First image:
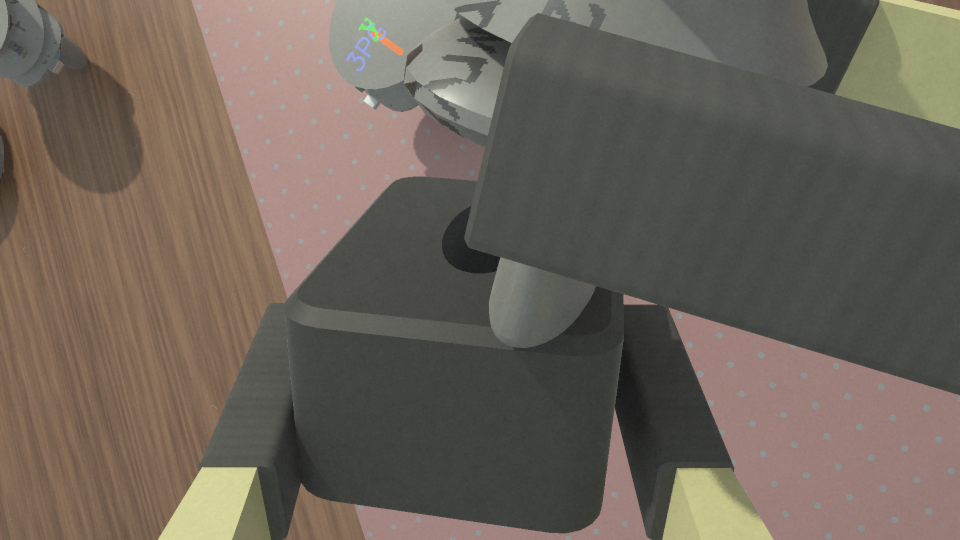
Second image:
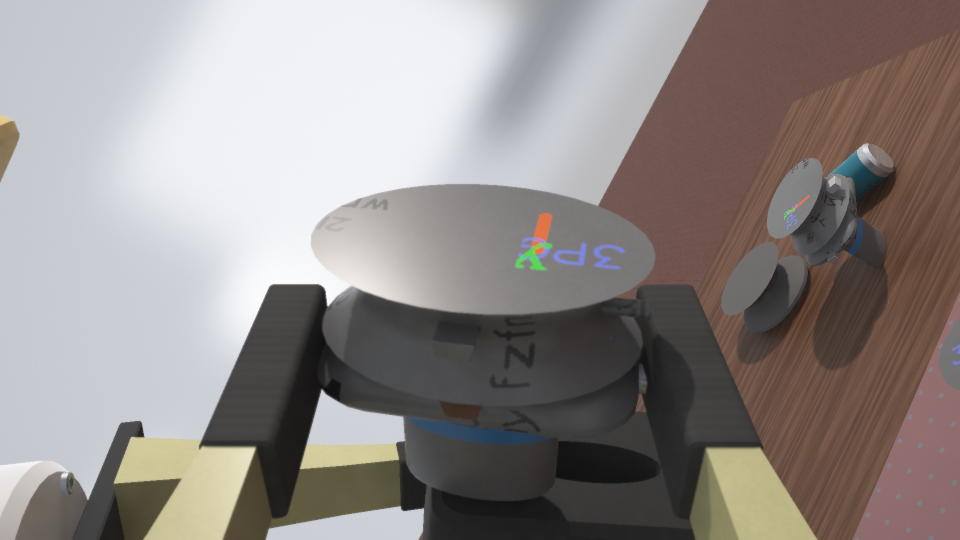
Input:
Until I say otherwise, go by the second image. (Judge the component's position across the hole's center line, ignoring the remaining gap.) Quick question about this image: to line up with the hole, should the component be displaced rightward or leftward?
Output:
It should be displaced rightward.
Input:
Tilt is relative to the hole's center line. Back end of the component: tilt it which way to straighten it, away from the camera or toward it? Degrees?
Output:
Away from the camera, 13°
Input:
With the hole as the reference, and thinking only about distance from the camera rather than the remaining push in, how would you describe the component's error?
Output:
Closer to the camera than the target
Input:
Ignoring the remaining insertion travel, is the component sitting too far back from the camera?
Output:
No.
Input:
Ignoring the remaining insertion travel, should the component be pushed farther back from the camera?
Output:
Yes.
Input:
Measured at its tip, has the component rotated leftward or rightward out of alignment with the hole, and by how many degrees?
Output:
Rightward, 4°
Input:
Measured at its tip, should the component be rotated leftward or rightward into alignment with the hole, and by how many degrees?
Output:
Leftward, 4°
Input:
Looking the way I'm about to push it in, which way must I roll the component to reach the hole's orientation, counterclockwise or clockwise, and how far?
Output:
Counterclockwise, 13°.
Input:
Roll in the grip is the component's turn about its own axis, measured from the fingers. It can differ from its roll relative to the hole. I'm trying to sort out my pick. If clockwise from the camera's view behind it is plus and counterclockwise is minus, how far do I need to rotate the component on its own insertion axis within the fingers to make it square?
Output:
-11°
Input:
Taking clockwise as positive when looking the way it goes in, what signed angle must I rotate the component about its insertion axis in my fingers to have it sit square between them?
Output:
-11°
